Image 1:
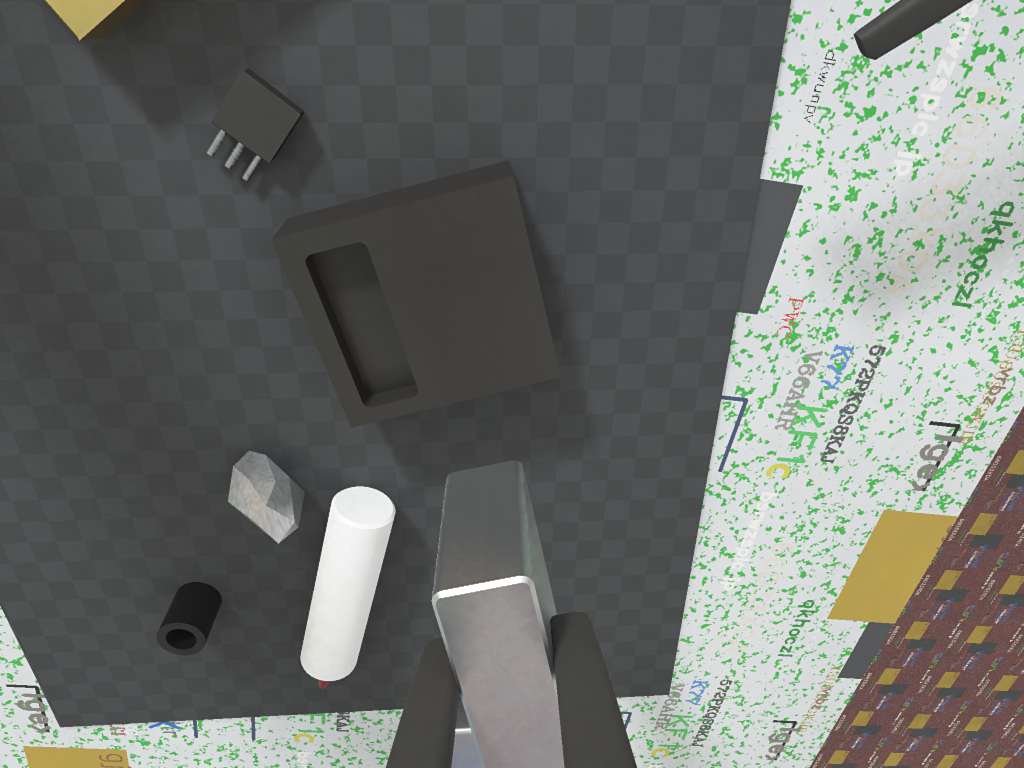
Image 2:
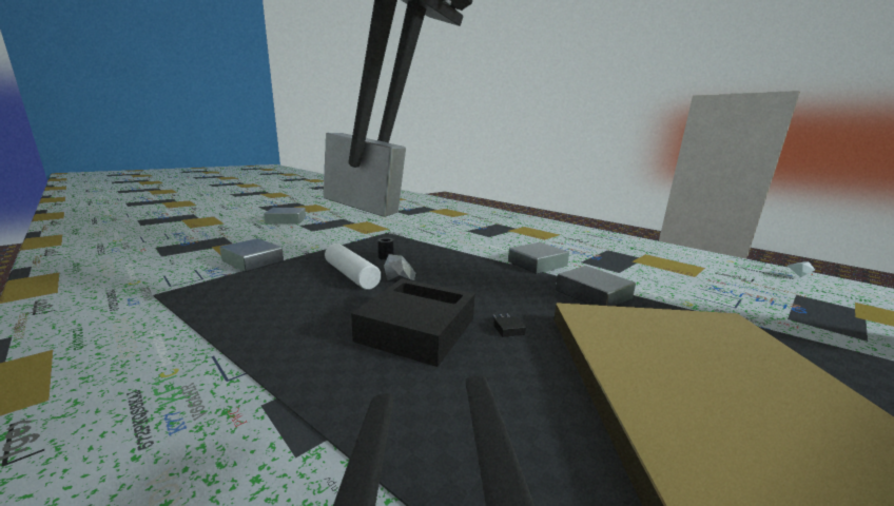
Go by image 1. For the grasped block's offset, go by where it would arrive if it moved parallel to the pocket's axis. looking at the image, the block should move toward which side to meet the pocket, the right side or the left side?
the left side

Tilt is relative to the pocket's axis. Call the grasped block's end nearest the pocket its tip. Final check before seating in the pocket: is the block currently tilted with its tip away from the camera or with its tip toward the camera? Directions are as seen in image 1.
It is tilted with its tip 8° away from the camera.

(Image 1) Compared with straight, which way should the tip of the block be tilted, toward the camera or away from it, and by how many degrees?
Toward the camera, 8°

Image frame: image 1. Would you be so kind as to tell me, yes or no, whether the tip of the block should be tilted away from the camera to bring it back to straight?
No

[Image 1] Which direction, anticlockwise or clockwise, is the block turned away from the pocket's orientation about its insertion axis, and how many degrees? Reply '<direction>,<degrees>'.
clockwise,2

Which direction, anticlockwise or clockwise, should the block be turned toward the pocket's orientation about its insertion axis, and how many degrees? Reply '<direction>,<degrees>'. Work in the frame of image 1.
anticlockwise,2

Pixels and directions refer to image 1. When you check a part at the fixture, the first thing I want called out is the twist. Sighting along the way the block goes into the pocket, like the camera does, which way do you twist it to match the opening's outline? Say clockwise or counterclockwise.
counterclockwise

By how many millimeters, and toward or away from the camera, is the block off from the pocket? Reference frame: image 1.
21.9 mm away from the camera.

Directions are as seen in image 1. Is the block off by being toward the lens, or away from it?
Away from the lens, 21.9 mm.

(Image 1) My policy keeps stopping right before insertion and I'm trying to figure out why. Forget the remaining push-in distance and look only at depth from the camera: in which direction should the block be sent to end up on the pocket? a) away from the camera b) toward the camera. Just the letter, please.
b

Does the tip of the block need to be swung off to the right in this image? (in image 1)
No.

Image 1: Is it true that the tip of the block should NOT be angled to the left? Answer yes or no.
no
